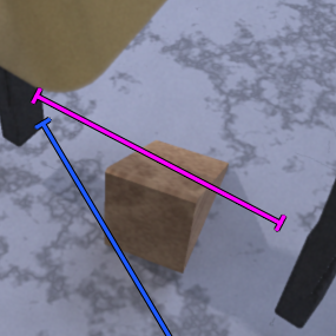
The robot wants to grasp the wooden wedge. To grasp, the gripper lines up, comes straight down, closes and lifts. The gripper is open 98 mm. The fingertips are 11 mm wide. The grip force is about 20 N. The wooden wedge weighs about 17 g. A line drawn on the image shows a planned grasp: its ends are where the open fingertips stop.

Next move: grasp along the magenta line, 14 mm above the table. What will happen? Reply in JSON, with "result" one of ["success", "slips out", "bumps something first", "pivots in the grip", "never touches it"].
{"result": "success"}
